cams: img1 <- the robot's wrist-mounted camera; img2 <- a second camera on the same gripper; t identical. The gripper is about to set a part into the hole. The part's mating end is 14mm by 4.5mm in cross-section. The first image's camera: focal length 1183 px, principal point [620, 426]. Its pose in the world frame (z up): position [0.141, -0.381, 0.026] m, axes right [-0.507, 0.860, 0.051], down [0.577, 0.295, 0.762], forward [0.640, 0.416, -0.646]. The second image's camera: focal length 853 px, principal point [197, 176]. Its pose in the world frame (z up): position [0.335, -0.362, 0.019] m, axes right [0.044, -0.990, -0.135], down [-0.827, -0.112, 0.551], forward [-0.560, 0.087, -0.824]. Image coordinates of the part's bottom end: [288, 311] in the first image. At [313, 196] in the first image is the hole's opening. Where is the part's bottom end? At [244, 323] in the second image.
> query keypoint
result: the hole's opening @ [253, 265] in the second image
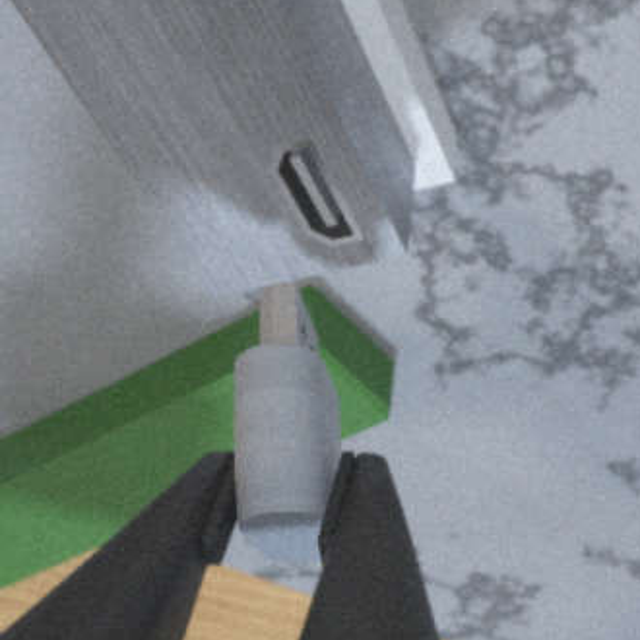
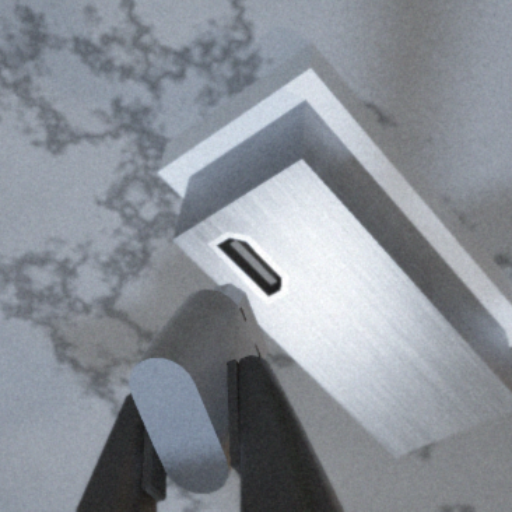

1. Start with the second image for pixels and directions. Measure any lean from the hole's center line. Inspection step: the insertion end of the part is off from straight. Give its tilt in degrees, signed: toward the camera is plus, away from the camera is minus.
-14°
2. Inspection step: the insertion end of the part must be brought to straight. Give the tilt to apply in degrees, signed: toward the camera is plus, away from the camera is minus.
14°
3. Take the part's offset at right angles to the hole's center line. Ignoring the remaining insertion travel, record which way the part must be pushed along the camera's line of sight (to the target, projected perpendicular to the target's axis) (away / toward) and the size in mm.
Away, 3.2 mm
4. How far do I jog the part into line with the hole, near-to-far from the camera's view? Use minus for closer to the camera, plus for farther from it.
+3.2 mm
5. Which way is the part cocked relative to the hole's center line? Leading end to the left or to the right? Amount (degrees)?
right, 13 deg
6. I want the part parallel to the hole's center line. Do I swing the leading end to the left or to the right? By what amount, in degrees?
left, 13 deg
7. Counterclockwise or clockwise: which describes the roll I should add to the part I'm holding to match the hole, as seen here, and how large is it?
Counterclockwise, 15°.
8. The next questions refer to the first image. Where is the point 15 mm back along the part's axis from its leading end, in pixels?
[290, 427]
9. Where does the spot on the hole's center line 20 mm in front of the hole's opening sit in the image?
[293, 306]
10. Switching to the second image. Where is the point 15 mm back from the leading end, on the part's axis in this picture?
[213, 372]
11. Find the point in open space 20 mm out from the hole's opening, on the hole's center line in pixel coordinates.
[243, 348]
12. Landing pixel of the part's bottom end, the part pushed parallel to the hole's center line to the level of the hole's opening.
[254, 251]
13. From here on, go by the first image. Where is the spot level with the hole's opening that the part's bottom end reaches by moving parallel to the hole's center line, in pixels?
[306, 214]
